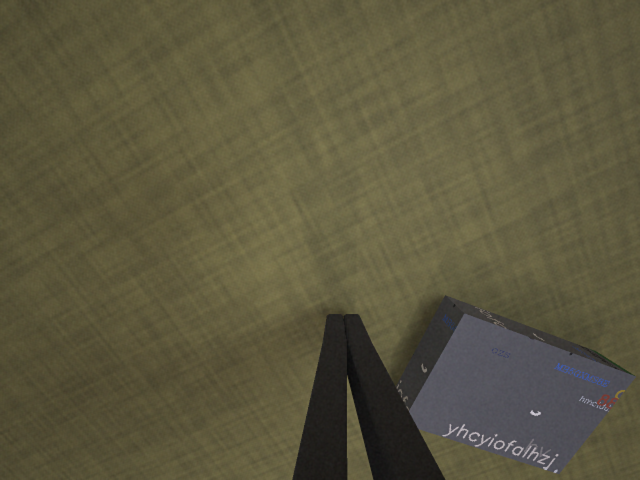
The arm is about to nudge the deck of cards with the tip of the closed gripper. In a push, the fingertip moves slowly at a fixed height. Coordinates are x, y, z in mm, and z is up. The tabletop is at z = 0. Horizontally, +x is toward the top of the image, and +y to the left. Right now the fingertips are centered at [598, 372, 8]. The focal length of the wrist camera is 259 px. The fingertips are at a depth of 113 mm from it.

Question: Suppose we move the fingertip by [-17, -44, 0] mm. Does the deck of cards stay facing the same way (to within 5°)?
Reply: Yes
